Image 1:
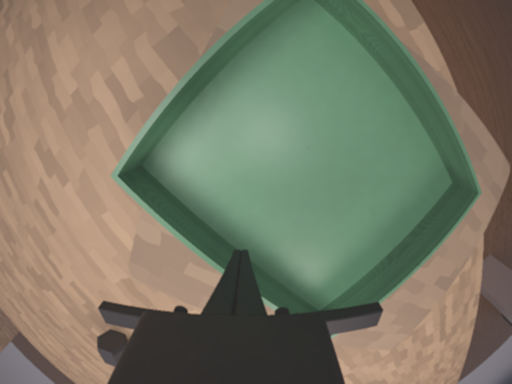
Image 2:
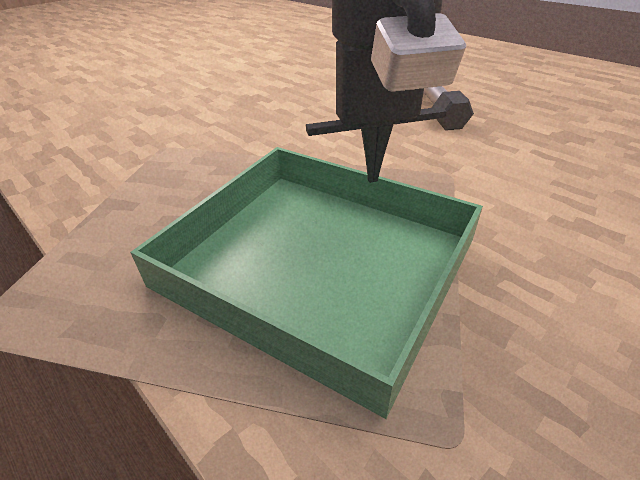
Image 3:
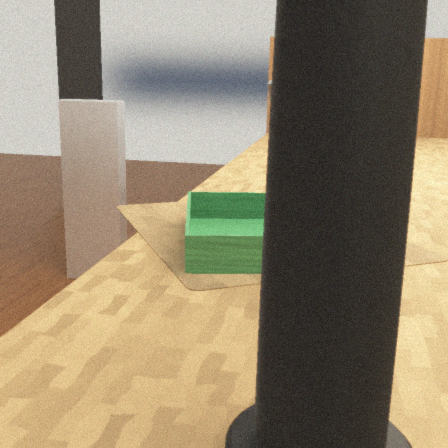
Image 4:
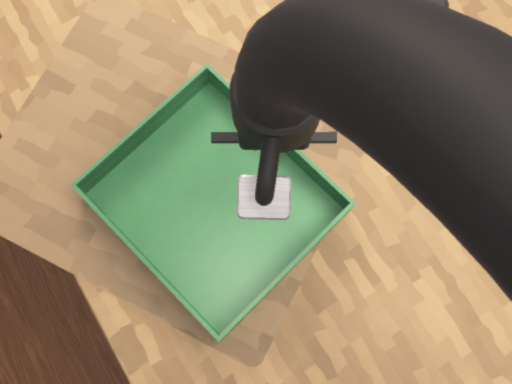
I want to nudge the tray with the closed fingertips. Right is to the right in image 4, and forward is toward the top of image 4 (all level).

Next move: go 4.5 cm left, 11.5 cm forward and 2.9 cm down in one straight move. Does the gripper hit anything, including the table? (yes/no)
yes
